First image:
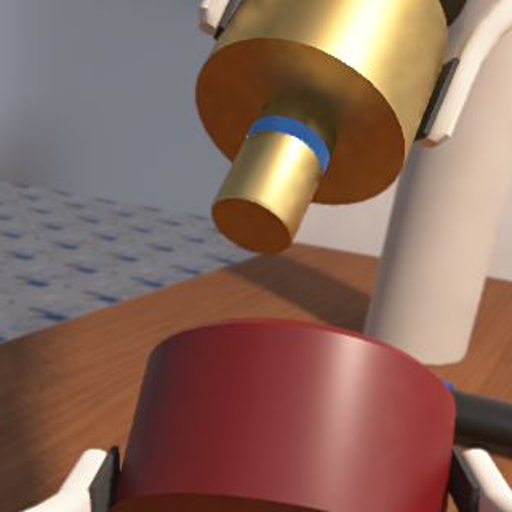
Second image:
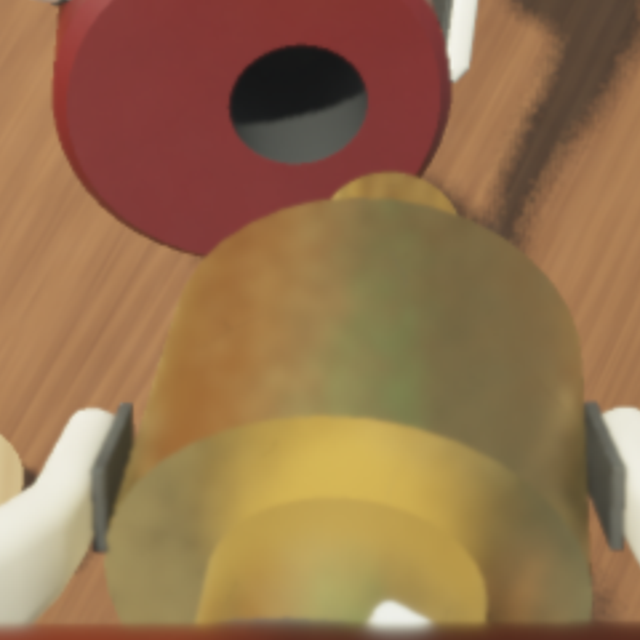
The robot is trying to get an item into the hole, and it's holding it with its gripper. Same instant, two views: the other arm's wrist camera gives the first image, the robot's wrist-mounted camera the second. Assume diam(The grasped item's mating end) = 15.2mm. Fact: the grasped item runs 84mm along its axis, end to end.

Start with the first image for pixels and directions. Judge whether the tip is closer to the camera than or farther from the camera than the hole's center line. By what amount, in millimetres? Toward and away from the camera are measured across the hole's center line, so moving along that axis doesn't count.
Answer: closer, 1.7 mm
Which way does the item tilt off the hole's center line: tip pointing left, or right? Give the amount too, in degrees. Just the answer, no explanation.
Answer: left, 12°
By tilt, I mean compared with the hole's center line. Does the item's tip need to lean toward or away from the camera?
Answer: It needs to lean away from the camera.
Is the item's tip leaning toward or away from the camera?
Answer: It's leaning toward the camera.
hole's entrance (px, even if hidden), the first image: [272, 374]
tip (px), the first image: [250, 227]
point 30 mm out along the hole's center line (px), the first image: [299, 217]
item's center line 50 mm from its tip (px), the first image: [344, 33]
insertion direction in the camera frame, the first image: [-0.15, 0.89, -0.42]
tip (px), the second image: [392, 226]
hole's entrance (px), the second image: [298, 105]
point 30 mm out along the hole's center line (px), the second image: [323, 254]
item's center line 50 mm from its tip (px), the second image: [348, 576]
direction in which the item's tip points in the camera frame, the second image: [0.09, -0.60, 0.80]
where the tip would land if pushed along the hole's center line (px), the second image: [364, 105]
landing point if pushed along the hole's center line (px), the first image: [223, 361]
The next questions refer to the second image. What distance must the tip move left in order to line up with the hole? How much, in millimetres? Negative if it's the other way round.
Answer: 8.0
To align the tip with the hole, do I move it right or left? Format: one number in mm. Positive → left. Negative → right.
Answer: 8.0
